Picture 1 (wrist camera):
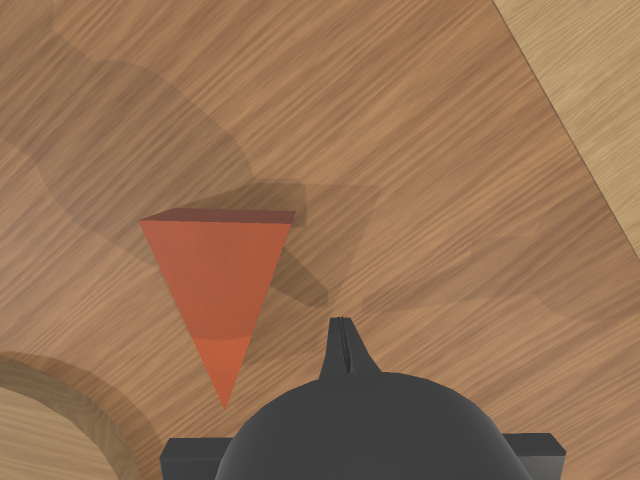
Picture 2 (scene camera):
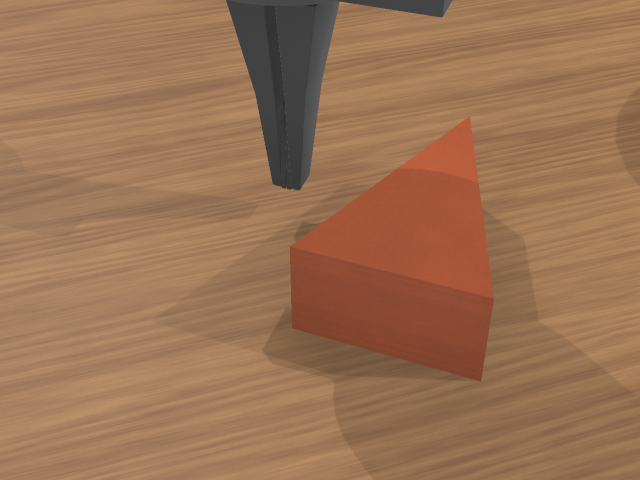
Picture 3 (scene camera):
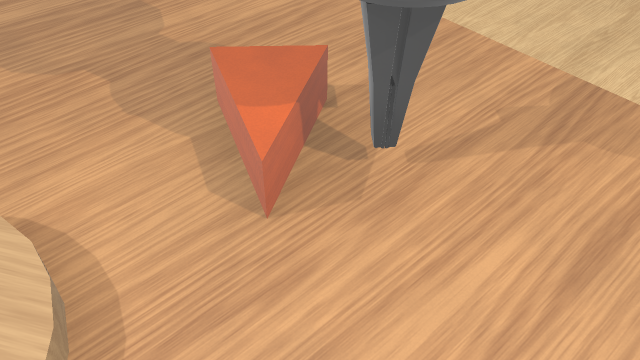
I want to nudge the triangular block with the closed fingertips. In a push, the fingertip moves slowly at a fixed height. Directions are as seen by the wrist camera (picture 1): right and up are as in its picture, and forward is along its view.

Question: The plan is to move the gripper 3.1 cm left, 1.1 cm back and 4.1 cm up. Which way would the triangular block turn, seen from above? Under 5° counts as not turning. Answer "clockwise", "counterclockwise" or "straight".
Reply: counterclockwise
